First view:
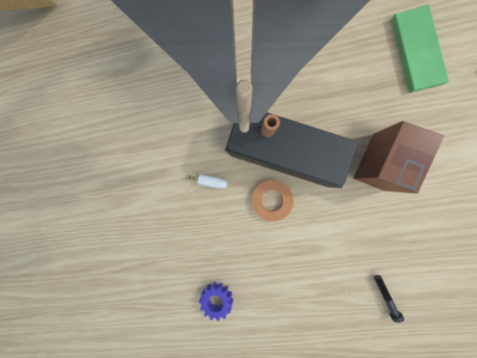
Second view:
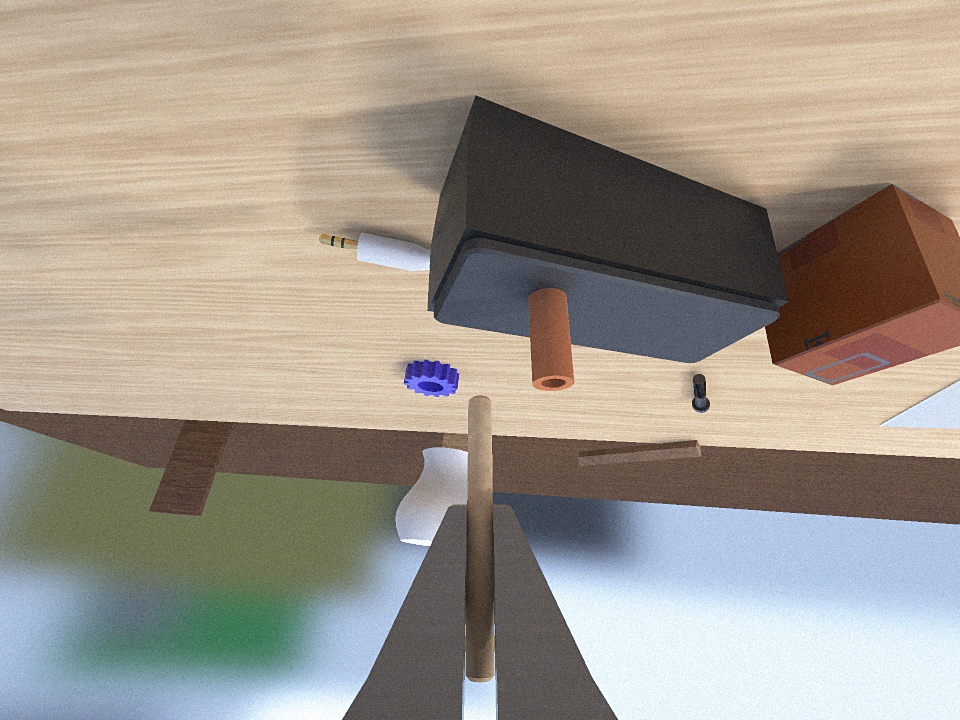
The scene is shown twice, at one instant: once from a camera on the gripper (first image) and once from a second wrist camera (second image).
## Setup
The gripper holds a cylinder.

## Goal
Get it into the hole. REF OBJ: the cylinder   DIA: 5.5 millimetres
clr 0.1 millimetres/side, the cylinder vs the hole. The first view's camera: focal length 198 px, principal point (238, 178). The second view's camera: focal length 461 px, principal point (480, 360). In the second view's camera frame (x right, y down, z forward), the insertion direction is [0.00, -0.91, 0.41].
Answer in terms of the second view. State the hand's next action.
Move the cylinder 17.1 mm to the right and 2.4 mm toward the viewer. Then slide it straight in.
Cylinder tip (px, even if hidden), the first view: (244, 128)
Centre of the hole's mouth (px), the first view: (271, 122)
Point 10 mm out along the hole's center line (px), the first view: (274, 117)
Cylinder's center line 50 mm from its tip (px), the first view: (243, 93)
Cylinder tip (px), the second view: (479, 398)
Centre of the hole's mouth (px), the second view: (553, 383)
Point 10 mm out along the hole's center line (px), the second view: (556, 425)
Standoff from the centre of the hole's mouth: 2.2 mm
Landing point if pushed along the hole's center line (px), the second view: (479, 389)
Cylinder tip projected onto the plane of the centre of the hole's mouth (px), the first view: (244, 129)
